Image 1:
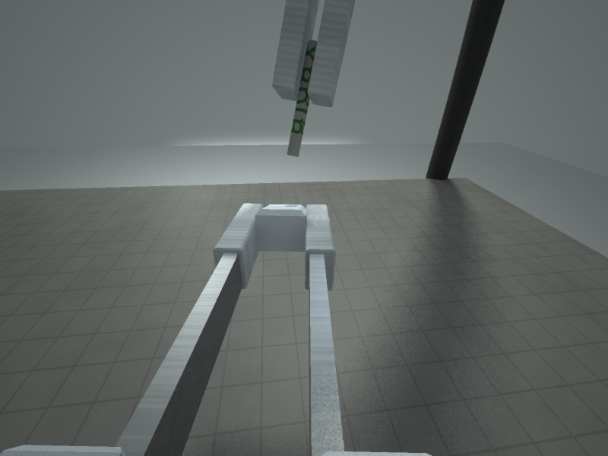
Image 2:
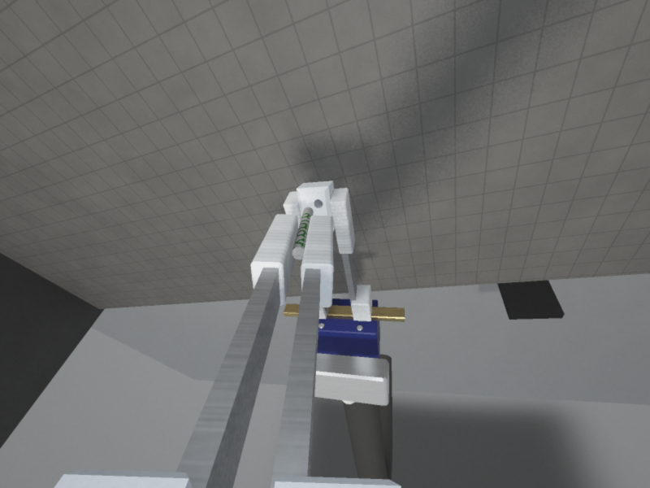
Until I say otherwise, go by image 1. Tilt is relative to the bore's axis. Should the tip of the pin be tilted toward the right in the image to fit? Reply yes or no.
yes

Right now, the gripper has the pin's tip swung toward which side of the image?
Left

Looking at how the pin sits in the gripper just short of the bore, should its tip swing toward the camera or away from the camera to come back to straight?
Its tip should swing 2° toward the camera.

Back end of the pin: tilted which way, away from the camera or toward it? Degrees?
Toward the camera, 2°

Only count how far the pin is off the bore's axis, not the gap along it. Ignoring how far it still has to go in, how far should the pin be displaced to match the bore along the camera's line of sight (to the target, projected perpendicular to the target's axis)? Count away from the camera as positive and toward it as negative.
-2.5 mm
